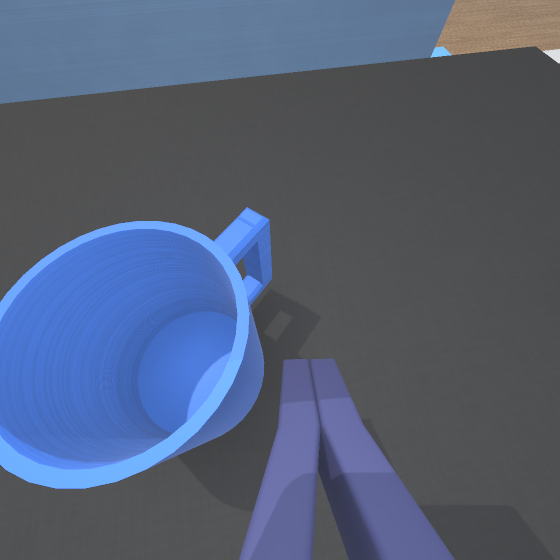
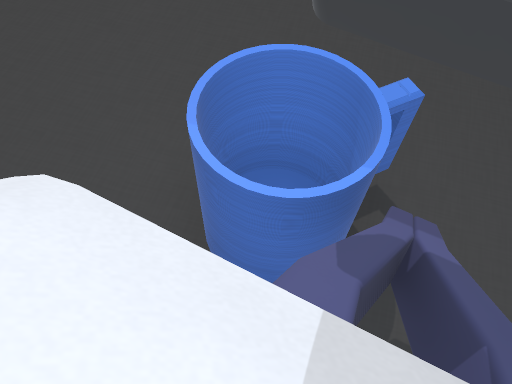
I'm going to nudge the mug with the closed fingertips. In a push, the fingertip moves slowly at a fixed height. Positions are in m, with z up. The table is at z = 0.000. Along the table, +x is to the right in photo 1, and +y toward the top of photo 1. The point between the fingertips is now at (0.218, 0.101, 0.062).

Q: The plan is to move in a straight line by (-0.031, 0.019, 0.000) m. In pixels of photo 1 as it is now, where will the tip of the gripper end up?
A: (227, 329)

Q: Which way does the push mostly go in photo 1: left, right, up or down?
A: left

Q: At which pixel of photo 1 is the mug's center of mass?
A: (188, 345)

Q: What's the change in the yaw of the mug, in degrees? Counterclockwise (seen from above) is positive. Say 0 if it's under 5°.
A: 6

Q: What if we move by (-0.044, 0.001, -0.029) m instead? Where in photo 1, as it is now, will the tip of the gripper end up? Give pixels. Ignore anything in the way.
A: (205, 384)

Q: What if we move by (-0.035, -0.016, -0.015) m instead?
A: (213, 431)

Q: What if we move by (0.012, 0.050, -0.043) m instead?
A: (317, 299)

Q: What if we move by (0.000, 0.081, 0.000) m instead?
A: (300, 208)
